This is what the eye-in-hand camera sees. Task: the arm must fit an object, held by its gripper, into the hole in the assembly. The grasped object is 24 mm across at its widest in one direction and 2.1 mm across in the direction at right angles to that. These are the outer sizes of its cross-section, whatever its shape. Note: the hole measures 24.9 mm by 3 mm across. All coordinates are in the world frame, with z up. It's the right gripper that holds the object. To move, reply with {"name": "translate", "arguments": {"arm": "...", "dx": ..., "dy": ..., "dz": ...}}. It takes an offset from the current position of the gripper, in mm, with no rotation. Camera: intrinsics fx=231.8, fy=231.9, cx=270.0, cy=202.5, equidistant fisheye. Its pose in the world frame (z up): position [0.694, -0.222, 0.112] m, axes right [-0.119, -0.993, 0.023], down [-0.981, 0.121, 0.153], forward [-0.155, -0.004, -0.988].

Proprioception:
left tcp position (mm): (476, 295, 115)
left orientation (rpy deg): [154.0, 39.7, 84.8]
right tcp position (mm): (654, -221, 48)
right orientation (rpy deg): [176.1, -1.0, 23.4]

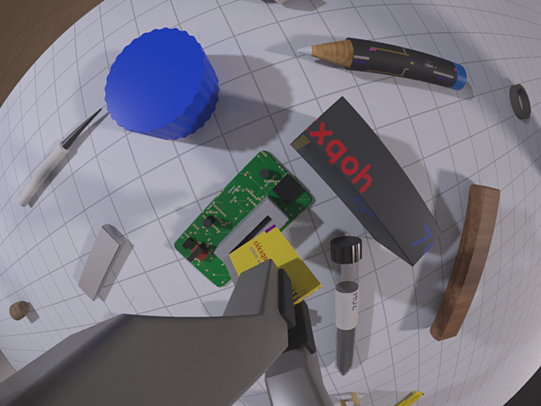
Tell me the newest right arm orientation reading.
[176.1, -1.0, 23.4]

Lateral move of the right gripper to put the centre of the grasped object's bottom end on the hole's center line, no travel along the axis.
{"name": "translate", "arguments": {"arm": "right", "dx": -1, "dy": 1, "dz": 0}}
